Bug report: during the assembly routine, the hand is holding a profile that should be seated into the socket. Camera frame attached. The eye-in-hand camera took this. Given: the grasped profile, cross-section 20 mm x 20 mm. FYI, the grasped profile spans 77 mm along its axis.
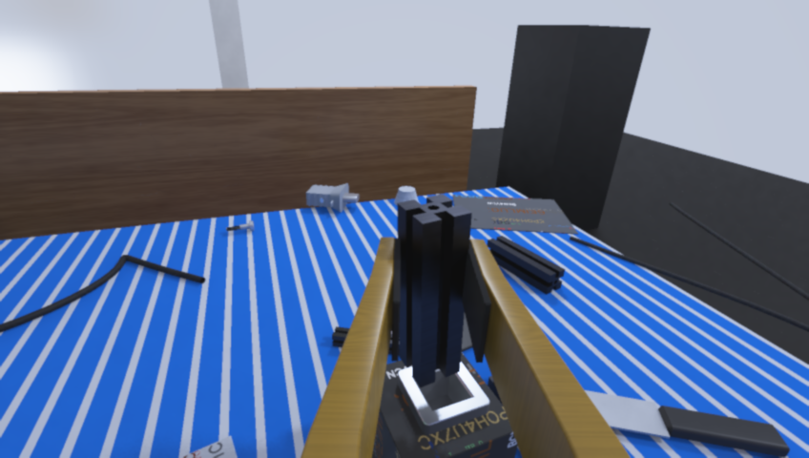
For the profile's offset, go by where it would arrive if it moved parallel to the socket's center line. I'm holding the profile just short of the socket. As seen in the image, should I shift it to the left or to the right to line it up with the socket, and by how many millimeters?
To the right, 7.0 mm

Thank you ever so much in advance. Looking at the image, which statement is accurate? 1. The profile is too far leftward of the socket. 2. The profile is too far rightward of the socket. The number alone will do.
1

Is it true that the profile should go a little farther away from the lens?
Yes

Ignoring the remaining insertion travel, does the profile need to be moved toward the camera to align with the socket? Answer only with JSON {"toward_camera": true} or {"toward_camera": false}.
{"toward_camera": false}

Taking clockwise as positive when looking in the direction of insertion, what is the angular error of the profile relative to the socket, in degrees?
-3°

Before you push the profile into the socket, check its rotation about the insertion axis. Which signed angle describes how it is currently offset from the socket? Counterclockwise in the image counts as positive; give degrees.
+3°

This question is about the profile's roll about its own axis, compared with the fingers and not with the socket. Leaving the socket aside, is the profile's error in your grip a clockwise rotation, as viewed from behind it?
No

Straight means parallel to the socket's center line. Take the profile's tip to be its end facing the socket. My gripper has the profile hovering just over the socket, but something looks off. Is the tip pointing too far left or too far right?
Too far right.

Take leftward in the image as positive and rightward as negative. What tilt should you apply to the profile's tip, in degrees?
2°

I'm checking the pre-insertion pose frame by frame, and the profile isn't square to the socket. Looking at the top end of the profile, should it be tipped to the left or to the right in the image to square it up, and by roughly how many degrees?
To the right, about 2°
